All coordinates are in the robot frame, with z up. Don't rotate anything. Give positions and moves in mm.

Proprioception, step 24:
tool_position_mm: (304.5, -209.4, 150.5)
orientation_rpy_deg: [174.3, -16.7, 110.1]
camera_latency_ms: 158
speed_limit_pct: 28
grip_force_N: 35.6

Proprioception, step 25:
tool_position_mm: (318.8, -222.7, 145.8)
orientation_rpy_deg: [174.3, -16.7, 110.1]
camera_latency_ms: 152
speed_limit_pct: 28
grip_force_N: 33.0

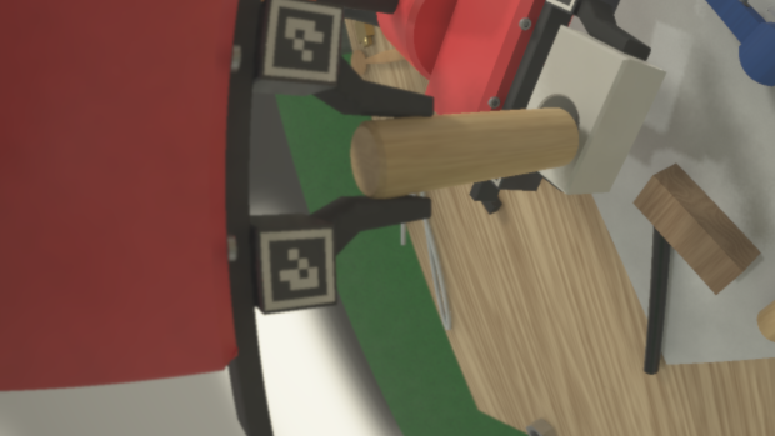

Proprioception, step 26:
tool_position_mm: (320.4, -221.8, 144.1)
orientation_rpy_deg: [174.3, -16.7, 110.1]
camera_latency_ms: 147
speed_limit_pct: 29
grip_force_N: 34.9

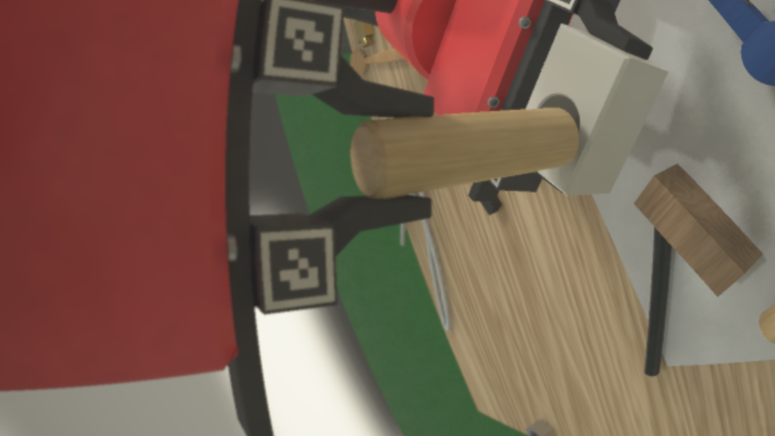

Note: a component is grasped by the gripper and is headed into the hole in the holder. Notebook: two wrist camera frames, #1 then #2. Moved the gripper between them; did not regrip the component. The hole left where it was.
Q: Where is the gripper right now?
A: (320.4, -221.8, 144.1)
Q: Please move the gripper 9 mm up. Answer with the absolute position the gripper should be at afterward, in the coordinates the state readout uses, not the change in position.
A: (320.4, -221.8, 153.1)
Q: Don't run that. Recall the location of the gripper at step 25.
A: (318.8, -222.7, 145.8)
